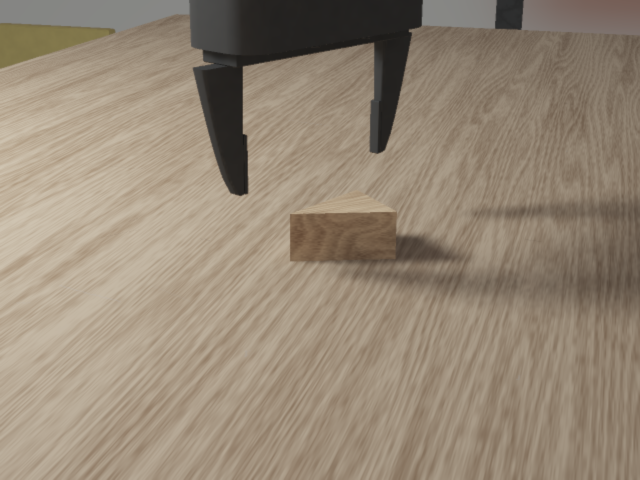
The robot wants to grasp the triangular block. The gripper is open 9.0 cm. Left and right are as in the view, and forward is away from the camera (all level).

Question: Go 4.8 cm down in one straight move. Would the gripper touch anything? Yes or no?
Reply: Yes
